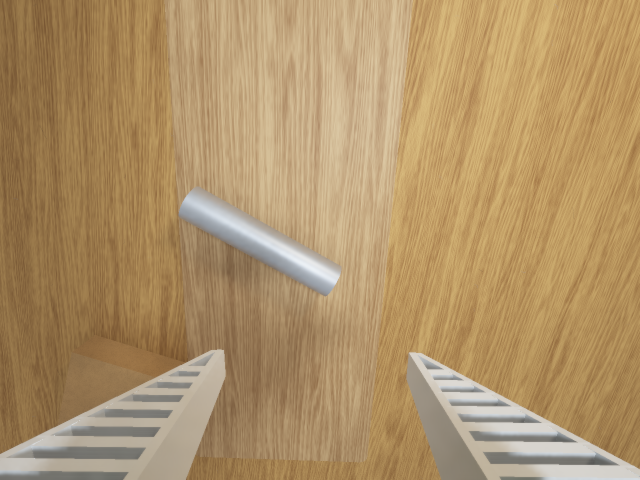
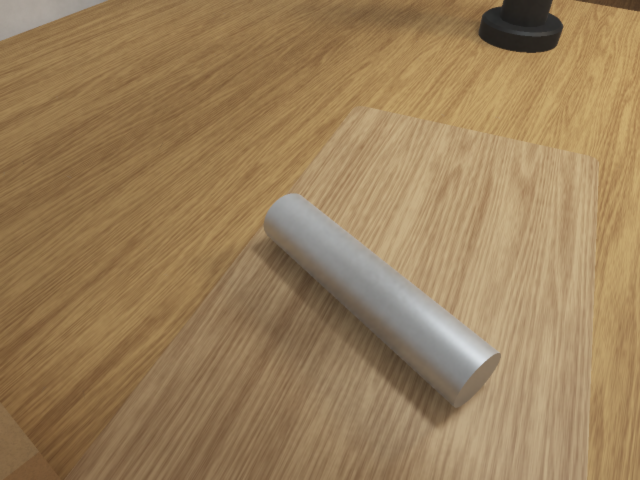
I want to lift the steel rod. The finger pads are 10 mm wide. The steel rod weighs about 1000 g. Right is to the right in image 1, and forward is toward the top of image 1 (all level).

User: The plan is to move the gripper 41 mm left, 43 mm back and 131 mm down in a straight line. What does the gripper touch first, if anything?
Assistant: Nothing
